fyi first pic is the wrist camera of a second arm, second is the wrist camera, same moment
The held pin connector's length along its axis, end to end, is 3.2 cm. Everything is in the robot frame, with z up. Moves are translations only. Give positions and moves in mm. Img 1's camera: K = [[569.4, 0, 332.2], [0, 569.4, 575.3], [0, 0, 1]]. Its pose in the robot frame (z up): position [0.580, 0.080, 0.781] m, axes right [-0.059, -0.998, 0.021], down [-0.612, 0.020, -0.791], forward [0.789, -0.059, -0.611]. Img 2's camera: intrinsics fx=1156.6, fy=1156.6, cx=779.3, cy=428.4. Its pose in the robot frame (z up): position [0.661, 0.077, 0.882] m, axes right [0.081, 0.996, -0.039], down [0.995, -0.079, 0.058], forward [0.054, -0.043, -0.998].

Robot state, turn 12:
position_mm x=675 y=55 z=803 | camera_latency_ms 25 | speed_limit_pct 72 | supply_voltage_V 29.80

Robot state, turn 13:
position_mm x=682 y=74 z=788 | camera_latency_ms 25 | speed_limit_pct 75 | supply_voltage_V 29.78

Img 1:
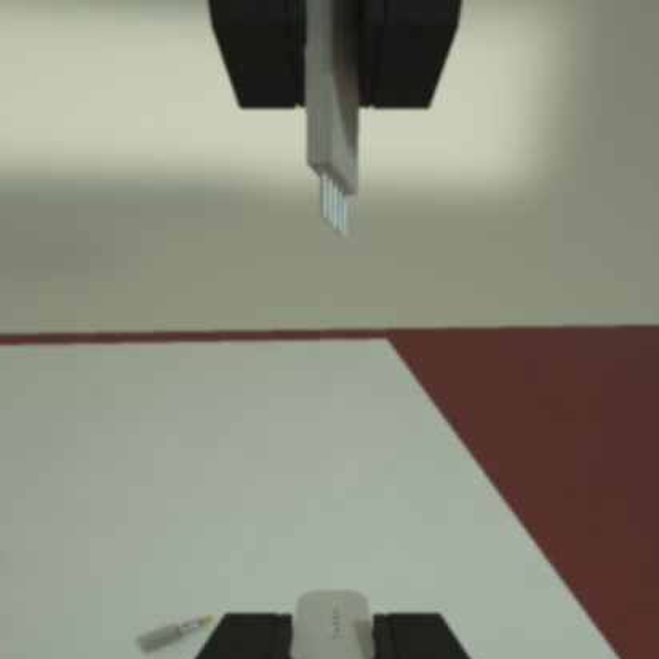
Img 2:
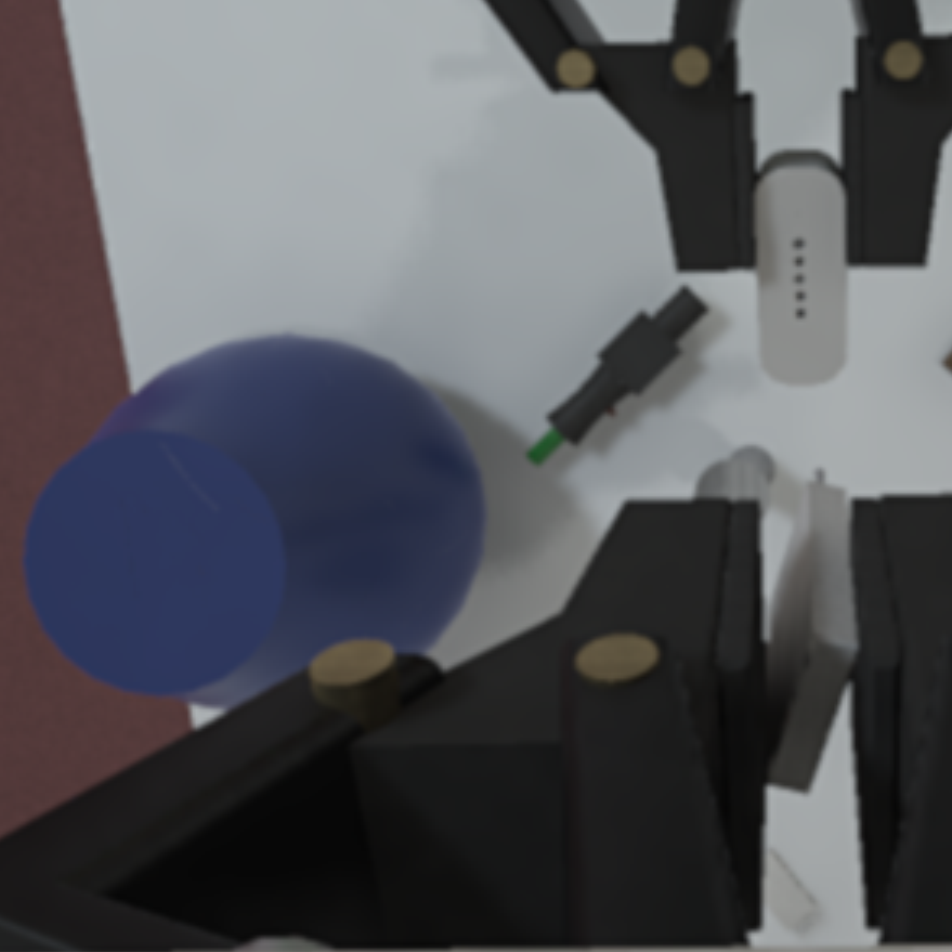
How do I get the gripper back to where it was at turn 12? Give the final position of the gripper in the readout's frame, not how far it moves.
x=675 y=55 z=803
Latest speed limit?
75%
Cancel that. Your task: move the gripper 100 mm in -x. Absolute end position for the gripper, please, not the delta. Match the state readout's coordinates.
x=582 y=74 z=788
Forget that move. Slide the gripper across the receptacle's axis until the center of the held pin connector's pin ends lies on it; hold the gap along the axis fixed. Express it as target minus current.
x=-8 y=1 z=3
